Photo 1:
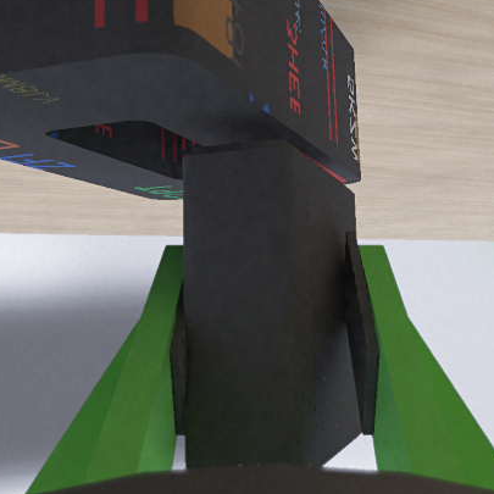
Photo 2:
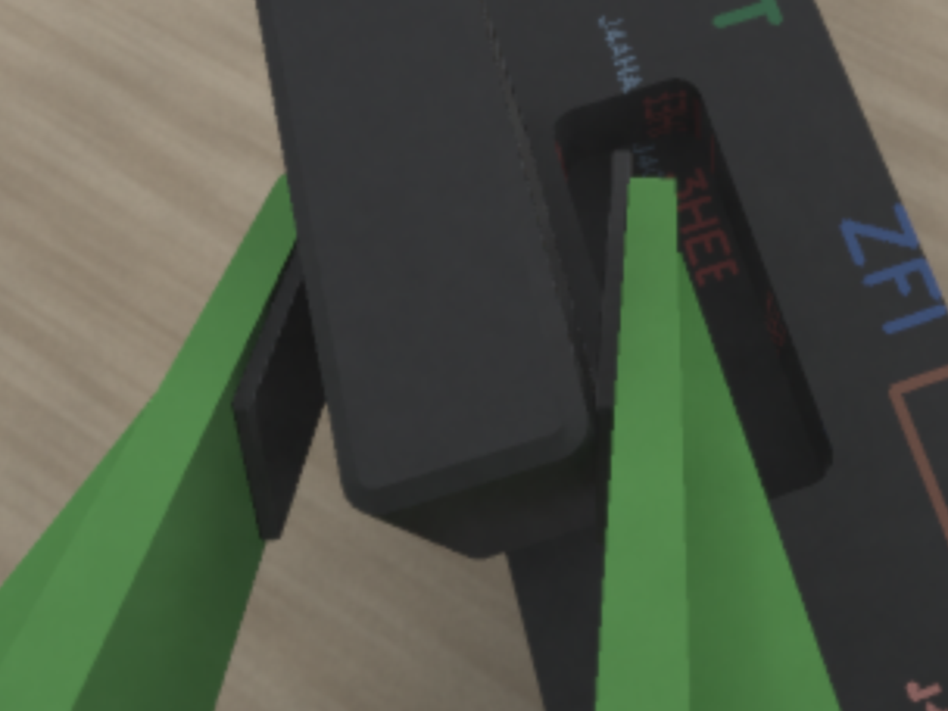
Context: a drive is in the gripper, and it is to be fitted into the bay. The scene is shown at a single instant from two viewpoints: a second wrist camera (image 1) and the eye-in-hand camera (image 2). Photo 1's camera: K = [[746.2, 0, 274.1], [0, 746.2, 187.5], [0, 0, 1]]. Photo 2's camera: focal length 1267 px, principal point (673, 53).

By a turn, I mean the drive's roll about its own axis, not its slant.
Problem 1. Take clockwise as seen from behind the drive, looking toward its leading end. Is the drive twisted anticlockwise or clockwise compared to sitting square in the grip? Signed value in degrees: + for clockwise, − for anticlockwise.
-17
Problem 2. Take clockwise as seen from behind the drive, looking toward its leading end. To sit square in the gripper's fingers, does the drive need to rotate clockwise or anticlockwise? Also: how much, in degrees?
17 degrees clockwise
